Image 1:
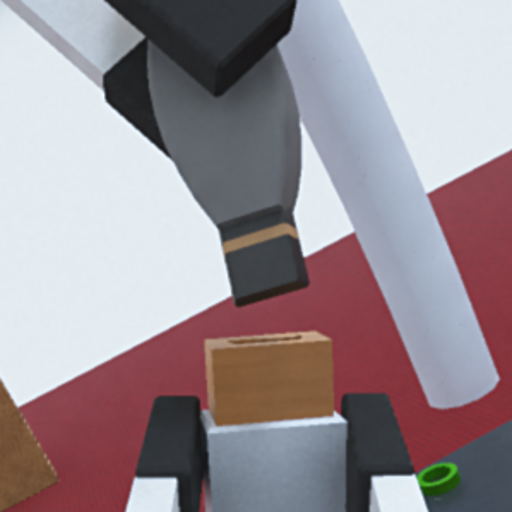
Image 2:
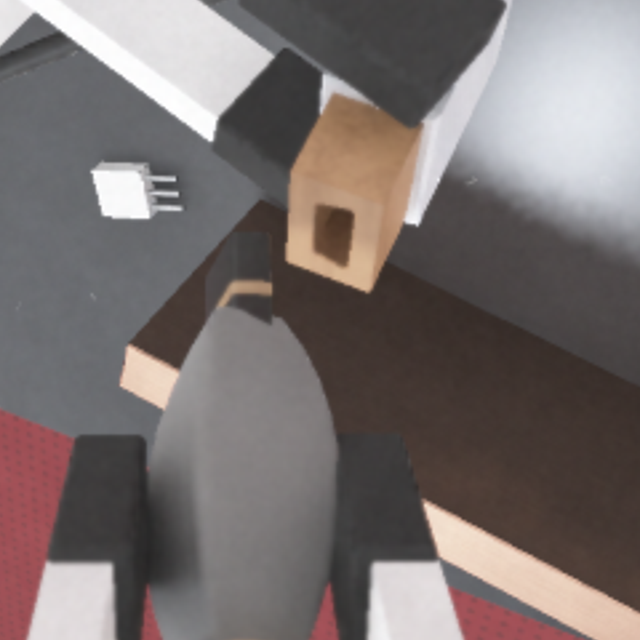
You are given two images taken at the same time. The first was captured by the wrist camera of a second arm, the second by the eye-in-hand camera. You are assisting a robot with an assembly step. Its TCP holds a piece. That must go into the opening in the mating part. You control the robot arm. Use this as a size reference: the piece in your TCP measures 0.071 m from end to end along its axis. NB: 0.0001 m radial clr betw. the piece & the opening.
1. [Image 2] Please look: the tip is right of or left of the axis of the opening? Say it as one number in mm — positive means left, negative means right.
8.4
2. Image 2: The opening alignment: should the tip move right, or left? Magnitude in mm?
Right, 8.4 mm
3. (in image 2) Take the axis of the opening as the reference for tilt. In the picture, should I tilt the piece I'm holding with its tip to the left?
No
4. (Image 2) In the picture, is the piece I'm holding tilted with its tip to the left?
Yes
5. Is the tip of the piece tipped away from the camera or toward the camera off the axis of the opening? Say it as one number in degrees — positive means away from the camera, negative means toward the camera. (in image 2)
12
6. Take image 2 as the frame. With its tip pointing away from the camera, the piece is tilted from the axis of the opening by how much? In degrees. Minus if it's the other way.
12
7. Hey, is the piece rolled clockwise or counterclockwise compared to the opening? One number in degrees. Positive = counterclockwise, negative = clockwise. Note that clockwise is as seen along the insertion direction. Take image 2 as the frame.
-20
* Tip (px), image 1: [269, 293]
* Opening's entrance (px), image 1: [265, 339]
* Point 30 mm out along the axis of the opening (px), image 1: [256, 129]
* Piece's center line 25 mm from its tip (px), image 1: [233, 132]
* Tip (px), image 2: [235, 258]
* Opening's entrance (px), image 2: [332, 235]
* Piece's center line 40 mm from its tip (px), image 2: [238, 588]
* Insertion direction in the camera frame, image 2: [0.43, -0.85, 0.31]
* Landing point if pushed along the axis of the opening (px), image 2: [263, 206]
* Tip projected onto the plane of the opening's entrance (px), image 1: [272, 347]
